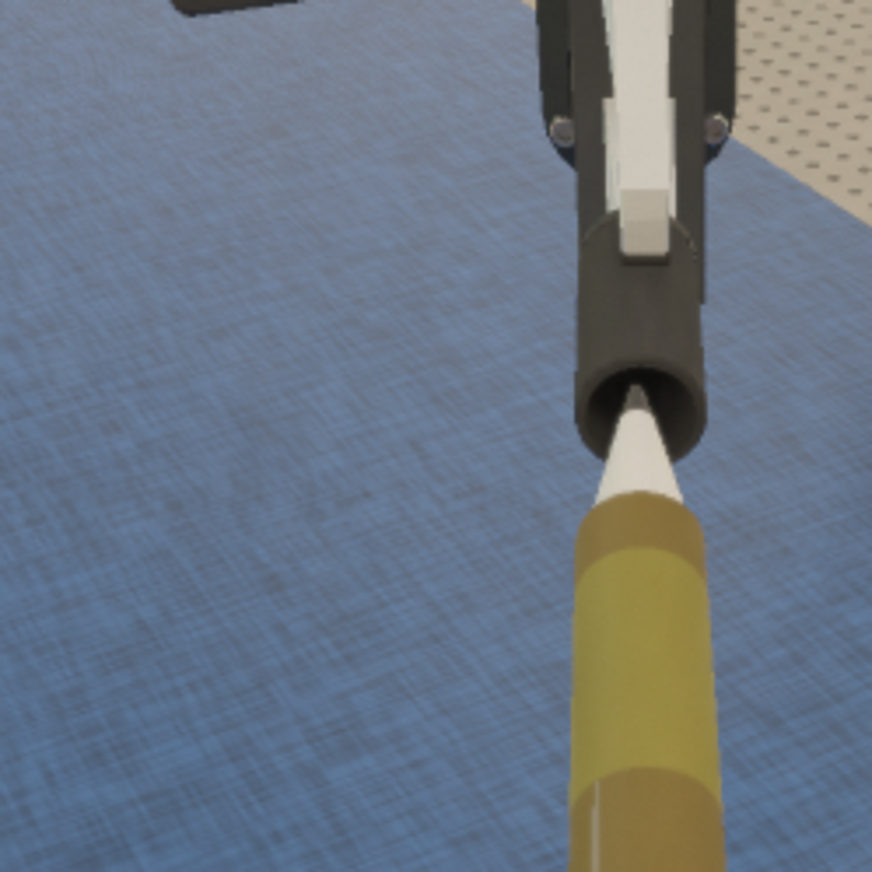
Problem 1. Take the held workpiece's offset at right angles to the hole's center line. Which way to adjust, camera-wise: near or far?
Far.
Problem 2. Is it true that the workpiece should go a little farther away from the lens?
Yes
